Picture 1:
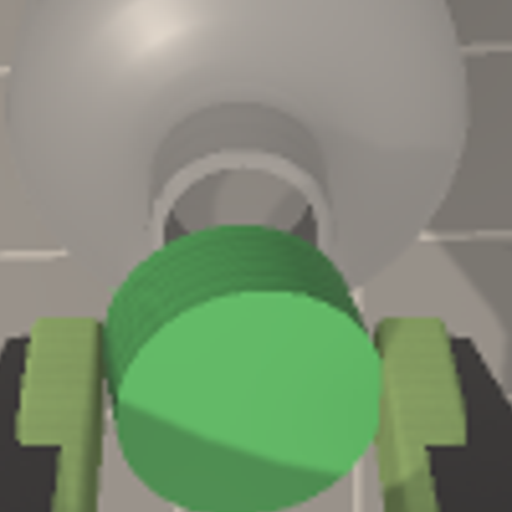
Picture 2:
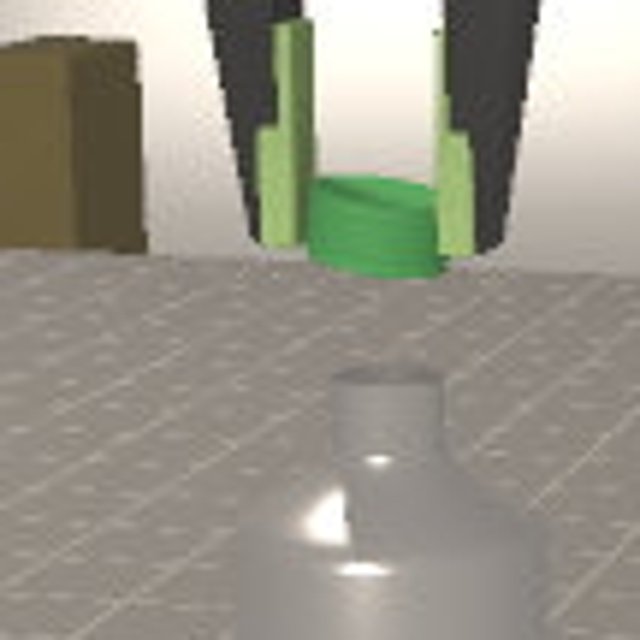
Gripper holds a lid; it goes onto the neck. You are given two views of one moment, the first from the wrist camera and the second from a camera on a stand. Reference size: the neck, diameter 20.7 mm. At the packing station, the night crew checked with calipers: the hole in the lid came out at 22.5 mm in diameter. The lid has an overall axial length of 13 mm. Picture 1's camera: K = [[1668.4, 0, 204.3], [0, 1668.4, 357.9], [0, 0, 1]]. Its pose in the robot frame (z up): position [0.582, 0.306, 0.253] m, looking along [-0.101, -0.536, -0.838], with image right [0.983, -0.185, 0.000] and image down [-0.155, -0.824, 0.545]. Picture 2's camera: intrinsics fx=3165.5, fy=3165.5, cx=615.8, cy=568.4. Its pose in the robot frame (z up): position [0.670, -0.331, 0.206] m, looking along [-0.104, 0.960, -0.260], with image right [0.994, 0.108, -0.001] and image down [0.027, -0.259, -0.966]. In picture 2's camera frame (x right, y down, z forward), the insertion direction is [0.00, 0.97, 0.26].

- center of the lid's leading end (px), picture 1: (229, 336)
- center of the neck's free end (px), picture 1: (241, 237)
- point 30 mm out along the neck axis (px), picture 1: (246, 390)
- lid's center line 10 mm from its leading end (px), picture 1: (246, 392)
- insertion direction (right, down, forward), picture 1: [0.00, -0.54, 0.84]
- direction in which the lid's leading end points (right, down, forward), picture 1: [-0.15, -0.54, 0.83]
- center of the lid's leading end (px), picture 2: (376, 261)
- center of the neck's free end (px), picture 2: (386, 374)
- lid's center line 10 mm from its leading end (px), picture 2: (382, 206)
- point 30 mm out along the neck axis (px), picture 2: (383, 207)
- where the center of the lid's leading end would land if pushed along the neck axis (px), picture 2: (378, 373)
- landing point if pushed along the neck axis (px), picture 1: (226, 237)

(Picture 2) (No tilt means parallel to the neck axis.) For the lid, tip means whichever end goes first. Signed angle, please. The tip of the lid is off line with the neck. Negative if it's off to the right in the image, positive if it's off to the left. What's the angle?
8.2°

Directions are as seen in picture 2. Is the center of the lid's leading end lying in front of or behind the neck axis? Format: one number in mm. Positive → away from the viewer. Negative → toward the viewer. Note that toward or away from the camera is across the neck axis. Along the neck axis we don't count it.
0.5
